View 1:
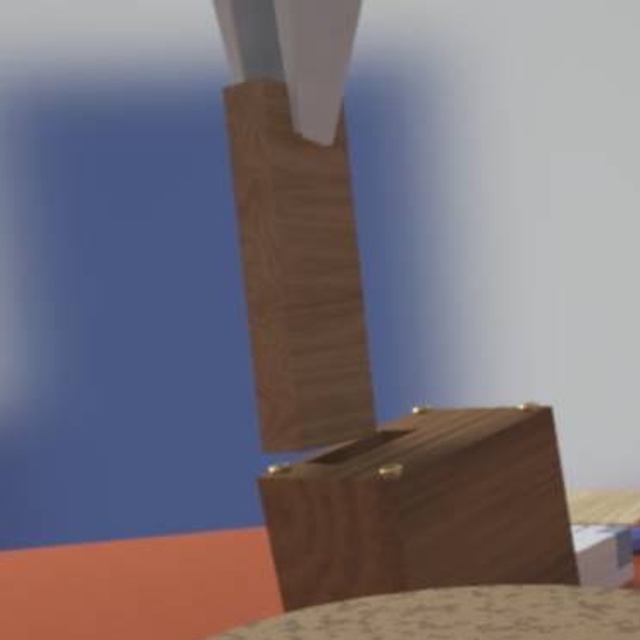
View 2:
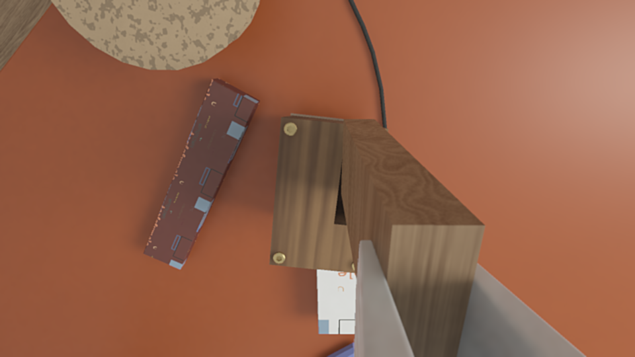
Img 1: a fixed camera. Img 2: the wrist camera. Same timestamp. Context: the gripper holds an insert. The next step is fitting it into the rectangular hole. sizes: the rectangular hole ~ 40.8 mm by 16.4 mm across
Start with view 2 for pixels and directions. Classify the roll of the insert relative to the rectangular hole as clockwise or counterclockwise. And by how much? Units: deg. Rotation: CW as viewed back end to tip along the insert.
Counterclockwise, 6°
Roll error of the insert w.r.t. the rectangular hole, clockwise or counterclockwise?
Counterclockwise
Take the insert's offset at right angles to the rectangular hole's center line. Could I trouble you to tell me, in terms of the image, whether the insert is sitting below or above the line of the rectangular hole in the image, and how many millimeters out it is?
Above, 19 mm
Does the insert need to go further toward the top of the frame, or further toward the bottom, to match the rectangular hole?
Further toward the bottom
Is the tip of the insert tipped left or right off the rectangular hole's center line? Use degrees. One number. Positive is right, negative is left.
0
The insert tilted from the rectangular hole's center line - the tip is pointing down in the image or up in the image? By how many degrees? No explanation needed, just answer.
Up, 8°
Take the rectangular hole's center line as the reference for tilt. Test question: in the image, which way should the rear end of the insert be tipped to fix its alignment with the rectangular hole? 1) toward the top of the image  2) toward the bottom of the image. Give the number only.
1
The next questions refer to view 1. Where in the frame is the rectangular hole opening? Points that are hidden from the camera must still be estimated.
(361, 446)
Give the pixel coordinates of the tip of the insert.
(321, 443)
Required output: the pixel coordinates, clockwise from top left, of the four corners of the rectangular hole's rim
(301, 463), (382, 430), (419, 429), (339, 464)
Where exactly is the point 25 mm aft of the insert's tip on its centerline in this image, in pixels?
(313, 363)
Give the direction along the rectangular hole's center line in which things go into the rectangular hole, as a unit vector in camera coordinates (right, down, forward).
[0.18, 0.97, 0.18]
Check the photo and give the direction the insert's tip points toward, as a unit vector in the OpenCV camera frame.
[0.10, 0.99, 0.07]
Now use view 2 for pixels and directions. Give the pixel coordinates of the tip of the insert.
(356, 157)
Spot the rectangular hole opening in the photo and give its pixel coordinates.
(353, 190)
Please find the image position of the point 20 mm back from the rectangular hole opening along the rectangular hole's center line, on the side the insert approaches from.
(357, 201)
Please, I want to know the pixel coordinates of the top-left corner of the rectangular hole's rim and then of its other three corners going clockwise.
(343, 152), (373, 155), (362, 227), (333, 224)
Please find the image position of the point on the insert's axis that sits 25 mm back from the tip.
(363, 173)
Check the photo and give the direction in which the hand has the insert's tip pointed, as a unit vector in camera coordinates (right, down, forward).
[0.01, -0.35, 0.93]
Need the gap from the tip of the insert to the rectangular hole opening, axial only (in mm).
6 mm
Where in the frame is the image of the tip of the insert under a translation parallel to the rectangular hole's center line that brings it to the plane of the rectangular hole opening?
(355, 155)
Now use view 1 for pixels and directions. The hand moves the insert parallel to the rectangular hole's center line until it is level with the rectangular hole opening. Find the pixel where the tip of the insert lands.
(325, 463)
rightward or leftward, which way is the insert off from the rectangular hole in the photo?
leftward
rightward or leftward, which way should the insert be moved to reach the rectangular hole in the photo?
rightward
